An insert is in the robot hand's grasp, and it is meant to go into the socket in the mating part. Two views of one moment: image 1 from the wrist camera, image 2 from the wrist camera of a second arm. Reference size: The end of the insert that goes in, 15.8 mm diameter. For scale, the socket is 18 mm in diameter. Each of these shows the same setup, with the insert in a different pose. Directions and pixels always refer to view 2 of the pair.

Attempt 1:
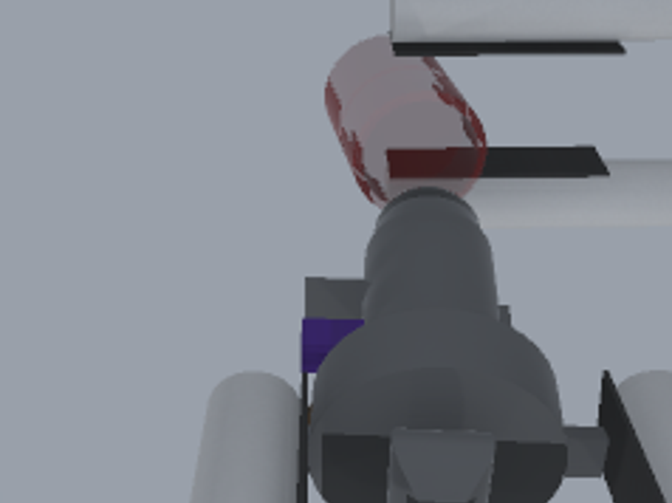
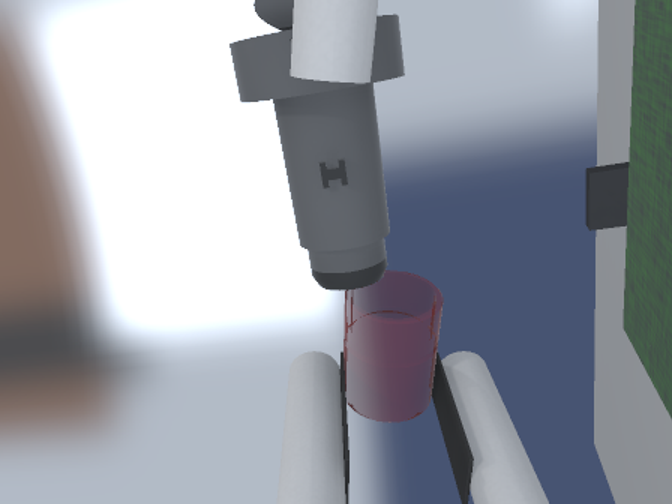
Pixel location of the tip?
x=350, y=278
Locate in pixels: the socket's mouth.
x=393, y=294
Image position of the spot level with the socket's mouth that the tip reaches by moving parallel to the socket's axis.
x=350, y=295

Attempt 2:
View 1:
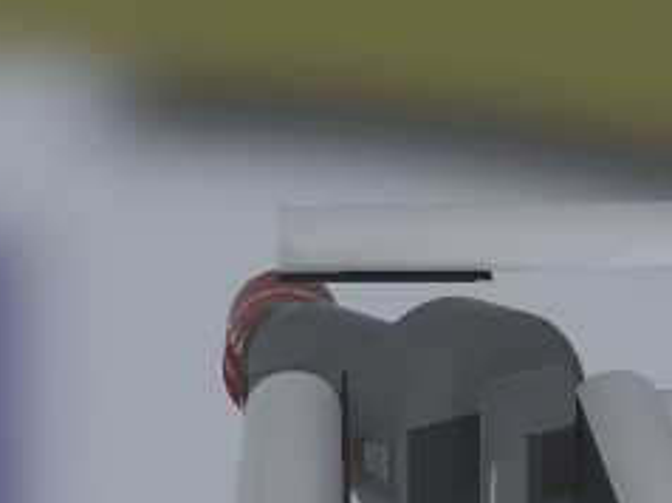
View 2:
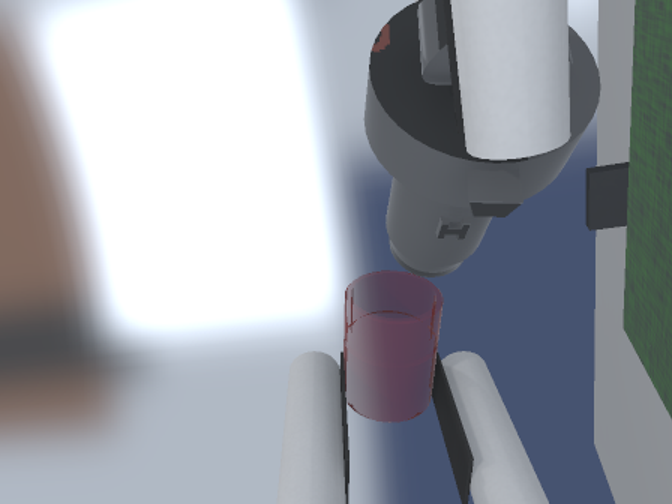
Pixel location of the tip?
x=426, y=247
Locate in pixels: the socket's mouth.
x=393, y=294
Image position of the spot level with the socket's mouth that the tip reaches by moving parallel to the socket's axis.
x=422, y=291

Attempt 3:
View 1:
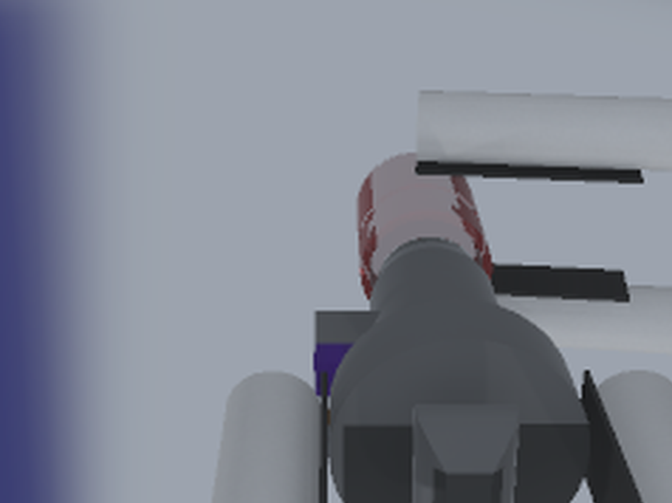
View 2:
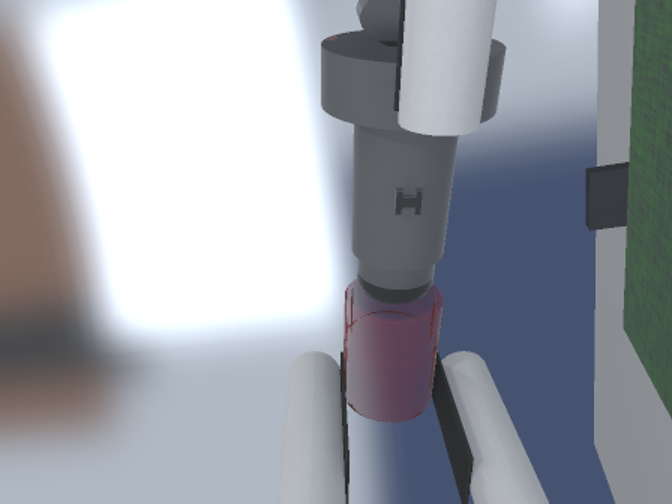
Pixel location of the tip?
x=394, y=286
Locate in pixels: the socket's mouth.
x=393, y=294
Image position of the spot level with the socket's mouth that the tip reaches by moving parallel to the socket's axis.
x=393, y=294

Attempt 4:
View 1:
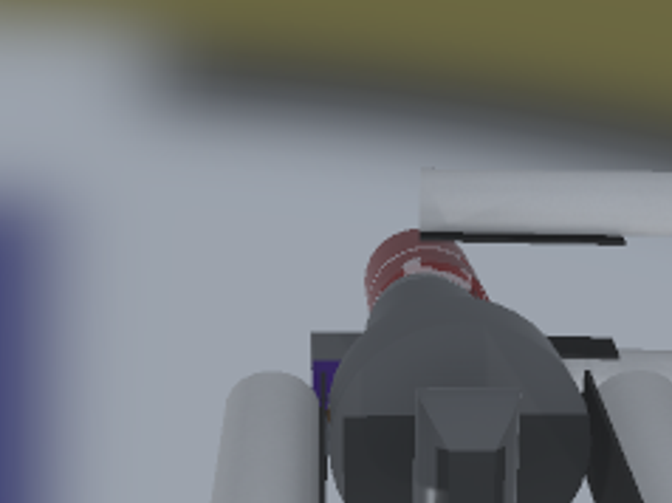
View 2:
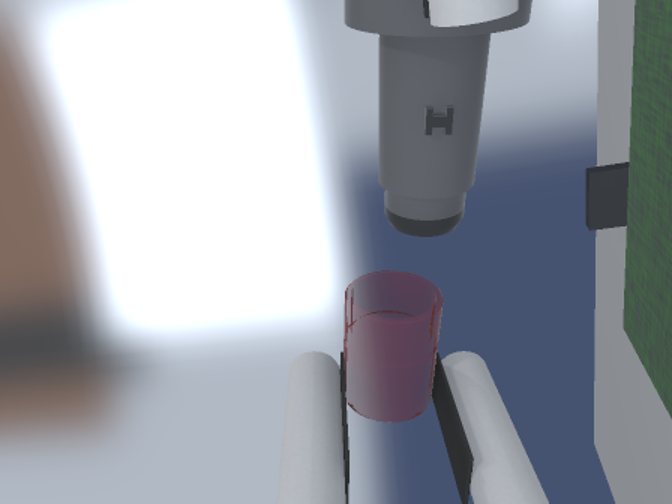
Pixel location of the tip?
x=423, y=221
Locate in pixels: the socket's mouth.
x=393, y=294
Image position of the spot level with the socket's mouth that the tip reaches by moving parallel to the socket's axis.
x=417, y=285
